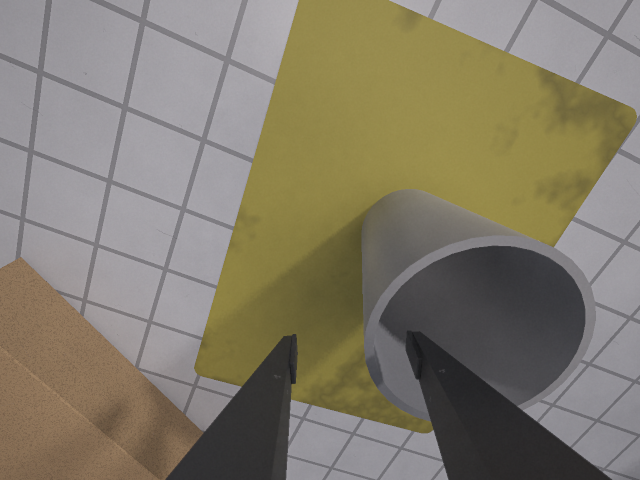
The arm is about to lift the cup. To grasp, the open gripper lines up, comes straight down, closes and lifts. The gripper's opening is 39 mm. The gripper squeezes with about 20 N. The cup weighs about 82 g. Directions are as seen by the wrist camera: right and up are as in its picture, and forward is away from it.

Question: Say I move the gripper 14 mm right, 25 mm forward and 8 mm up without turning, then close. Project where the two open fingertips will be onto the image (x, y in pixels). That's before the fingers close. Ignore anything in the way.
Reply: [332, 307] and [423, 304]

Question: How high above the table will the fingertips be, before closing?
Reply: 84 mm

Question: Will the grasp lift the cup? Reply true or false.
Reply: true

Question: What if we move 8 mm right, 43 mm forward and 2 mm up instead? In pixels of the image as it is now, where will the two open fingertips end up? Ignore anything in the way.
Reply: [318, 314] and [400, 311]

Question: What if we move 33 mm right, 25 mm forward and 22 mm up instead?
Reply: [376, 276] and [467, 273]
